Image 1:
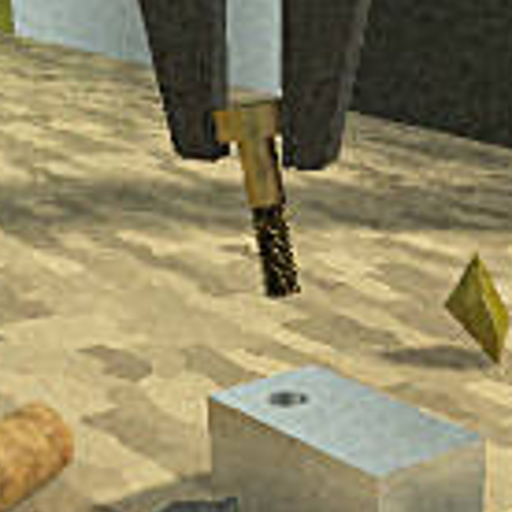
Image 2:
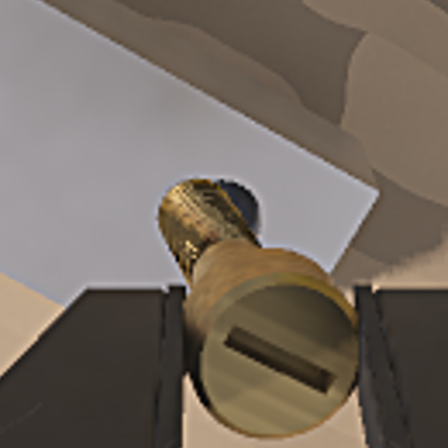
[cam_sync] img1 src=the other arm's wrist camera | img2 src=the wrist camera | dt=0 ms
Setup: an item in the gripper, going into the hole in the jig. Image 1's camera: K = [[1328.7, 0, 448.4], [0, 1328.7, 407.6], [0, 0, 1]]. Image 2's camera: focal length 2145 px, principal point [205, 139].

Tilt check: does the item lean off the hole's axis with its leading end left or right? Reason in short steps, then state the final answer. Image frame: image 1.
Leading end at [282, 294]
20 mm back along its center line: [260, 166]
If it were straight, that would be at [278, 167]
The difference has a component of 18.0 px left
At about 6.62 px/mm, that's 18.0 / 6.62 = 2.7 mm
Its tail end leans asin(2.7 / 20) = 8° that way, so its leading end points right
Answer: right

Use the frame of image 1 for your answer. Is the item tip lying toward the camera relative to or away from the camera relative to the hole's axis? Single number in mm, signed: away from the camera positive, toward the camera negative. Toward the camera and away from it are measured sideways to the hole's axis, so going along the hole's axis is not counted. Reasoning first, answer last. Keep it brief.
Image 1: leading end at [282, 294], hole at [286, 399]
Image 2: leading end at [194, 214], hole at [221, 219]
Let g be the gap along the axis, d the offset away from image 1's camera, and s the offset to the right in image 1
s ≈ -0.1 mm
In image 1 it looks 16.5 mm out along the axis: 0.93 g + 0.37 d = 16.5
In image 2 it looks -0.5 mm out along the axis: 0.26 g + 0.91 d + 0.32 s = -0.5
Solving: g = 20.2 mm, d = -6.3 mm
Answer: -6.3

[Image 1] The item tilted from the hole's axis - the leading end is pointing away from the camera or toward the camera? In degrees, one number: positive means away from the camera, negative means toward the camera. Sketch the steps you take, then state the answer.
If it were straight, the item would be seen about 73° from end-on
It's seen about 80° from end-on
Its tail end leans 80 - 73 = 7° away from the camera, so its leading end points toward the camera
Answer: -7

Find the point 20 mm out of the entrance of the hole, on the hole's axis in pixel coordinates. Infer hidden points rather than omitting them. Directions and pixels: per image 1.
[283, 284]

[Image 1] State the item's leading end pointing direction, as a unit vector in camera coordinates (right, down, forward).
[0.14, 0.95, 0.27]

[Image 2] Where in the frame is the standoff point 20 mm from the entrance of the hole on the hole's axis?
[226, 286]

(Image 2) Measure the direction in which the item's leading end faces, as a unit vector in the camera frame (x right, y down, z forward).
[-0.19, -0.28, 0.94]

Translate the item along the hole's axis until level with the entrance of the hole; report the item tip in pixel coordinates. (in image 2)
[193, 153]

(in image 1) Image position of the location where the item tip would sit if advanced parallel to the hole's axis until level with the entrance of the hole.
[286, 413]
